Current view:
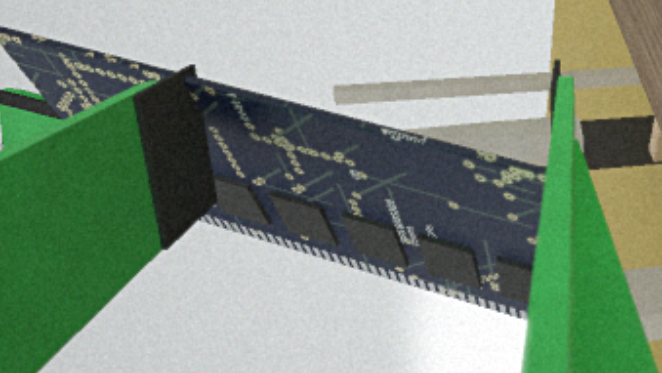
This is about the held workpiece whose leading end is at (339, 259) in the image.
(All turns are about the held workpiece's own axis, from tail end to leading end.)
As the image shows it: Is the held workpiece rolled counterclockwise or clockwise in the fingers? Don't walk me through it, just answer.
clockwise
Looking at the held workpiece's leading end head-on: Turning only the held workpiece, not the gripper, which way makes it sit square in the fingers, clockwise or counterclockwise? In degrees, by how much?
clockwise, 18°
